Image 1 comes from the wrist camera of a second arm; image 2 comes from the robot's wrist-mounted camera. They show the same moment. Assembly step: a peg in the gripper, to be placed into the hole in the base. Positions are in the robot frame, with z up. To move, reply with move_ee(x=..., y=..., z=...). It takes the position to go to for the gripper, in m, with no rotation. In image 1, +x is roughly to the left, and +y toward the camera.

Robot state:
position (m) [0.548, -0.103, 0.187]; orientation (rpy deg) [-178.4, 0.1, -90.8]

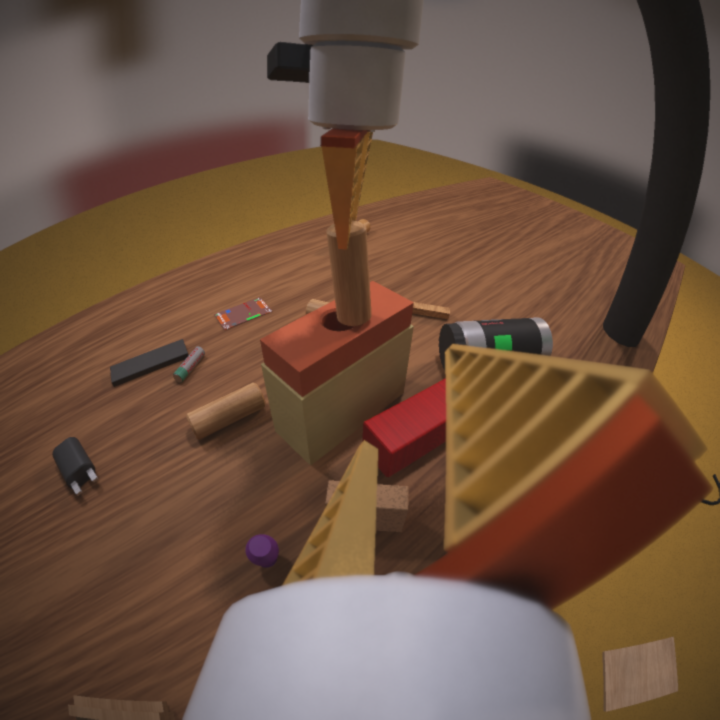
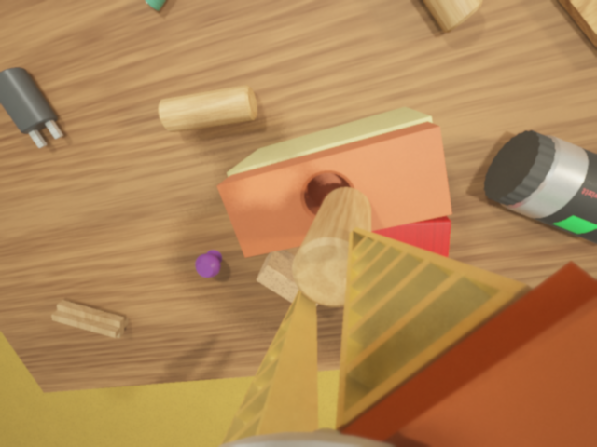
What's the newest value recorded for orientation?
[-178.4, 0.1, -90.8]
